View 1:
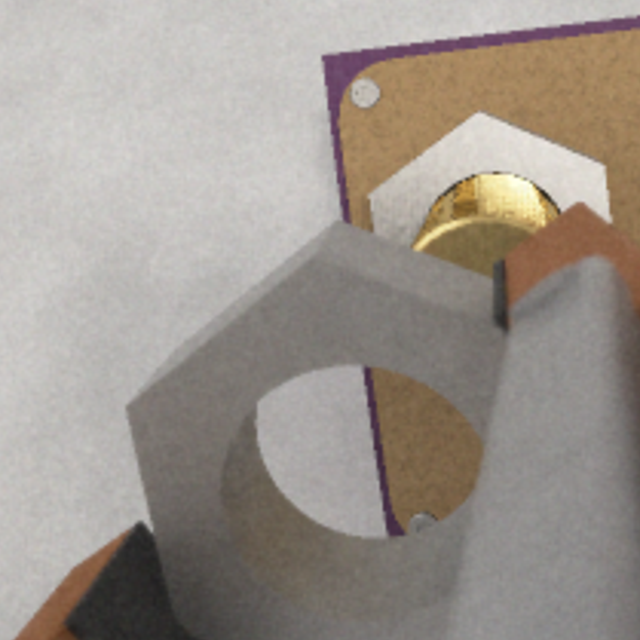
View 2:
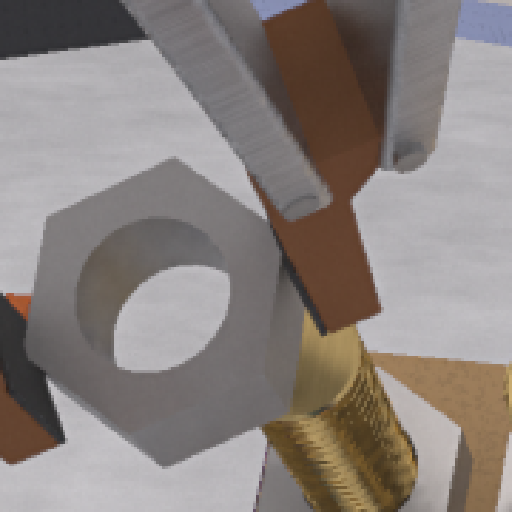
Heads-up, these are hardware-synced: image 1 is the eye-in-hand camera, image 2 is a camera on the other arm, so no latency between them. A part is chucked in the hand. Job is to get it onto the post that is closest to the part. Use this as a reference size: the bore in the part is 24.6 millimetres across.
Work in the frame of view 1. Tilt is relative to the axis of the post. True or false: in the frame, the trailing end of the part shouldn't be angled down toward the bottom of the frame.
True

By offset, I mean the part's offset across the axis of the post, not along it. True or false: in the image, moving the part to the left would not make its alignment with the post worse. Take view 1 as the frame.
False

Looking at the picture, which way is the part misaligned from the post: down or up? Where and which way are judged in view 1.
Down

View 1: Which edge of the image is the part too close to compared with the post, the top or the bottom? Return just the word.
bottom
